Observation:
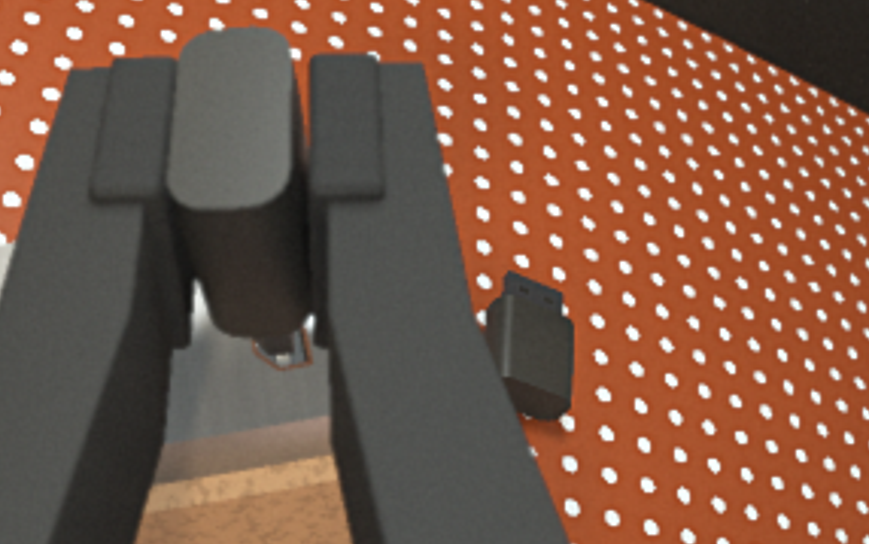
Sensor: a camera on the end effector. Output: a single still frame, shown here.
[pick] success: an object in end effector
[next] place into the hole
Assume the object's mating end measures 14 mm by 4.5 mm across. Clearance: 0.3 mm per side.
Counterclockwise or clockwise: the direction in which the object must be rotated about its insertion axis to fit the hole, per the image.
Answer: counterclockwise
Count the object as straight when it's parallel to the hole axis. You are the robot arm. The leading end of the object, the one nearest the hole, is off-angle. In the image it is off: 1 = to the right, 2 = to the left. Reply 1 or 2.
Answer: 1
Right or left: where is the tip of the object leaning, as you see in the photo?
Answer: right
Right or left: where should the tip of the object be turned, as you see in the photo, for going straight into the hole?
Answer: left
